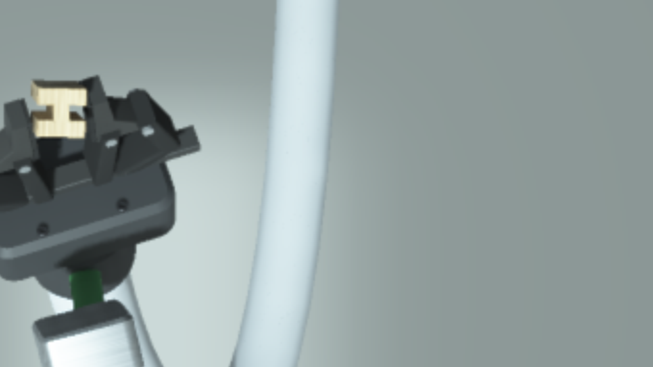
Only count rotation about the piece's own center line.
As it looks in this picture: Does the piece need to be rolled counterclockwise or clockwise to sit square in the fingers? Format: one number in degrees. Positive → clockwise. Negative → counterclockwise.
-18
